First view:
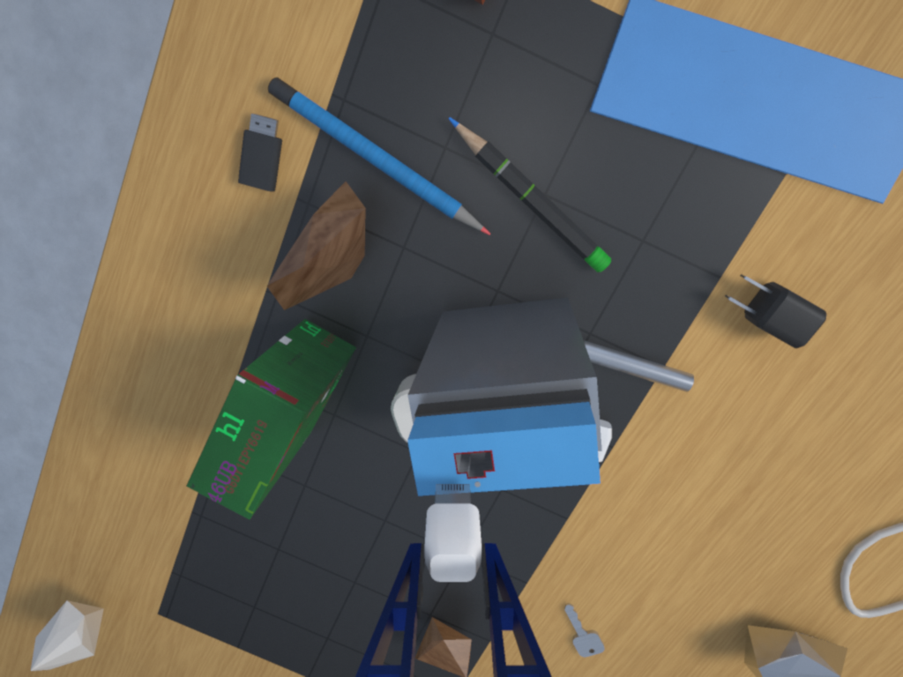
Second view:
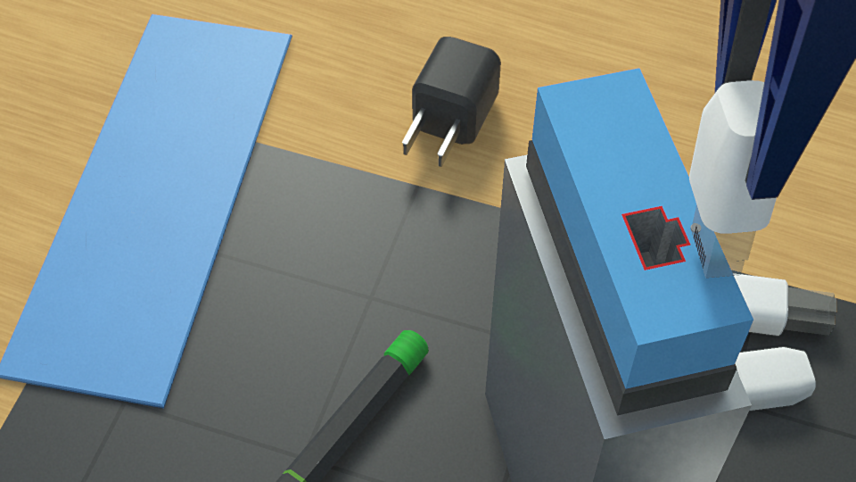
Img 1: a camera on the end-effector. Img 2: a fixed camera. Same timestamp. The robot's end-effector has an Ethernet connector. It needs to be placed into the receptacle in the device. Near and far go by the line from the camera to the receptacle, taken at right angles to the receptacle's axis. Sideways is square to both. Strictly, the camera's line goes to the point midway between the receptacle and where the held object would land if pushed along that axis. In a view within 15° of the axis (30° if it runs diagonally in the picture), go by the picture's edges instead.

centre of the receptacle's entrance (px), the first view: [474, 462]
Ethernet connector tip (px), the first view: [452, 491]
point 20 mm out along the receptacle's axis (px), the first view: [470, 496]
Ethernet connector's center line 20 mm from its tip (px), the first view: [452, 528]
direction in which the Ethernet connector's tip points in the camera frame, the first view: [0.00, -0.31, 0.95]
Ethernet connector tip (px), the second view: [715, 253]
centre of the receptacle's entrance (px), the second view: [653, 237]
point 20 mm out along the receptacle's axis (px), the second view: [670, 174]
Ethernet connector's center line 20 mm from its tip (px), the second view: [733, 180]
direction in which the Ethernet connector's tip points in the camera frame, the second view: [0.02, 0.64, 0.77]
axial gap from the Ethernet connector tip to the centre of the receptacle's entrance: 4 mm
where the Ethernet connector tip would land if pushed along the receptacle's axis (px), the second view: [711, 264]
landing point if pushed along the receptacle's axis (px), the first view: [453, 485]
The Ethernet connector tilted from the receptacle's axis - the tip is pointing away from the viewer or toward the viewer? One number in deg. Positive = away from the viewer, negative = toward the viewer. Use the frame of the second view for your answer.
-5
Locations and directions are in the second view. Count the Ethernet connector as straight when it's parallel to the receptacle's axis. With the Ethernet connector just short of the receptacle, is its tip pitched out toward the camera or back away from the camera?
Out toward the camera
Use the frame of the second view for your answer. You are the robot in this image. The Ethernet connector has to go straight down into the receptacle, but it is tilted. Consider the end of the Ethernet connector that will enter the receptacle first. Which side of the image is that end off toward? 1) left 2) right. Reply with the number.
2
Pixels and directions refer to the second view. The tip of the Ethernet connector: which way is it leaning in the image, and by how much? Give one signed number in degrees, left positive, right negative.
-3°
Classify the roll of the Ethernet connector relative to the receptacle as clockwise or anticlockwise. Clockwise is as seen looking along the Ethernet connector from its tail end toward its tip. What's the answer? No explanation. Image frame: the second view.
clockwise
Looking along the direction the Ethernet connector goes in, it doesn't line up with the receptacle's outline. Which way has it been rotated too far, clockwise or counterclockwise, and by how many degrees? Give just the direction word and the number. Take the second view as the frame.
clockwise 8
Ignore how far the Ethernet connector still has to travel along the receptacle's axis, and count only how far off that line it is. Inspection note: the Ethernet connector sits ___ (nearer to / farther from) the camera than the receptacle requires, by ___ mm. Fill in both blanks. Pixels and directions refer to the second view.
Nearer to, 2 mm
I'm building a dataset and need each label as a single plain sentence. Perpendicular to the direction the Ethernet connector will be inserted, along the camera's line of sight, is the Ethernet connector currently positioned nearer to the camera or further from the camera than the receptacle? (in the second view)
It is positioned nearer to the camera.
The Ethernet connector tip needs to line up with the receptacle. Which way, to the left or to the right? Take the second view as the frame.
left
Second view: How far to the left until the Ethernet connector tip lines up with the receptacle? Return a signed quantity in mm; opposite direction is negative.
12
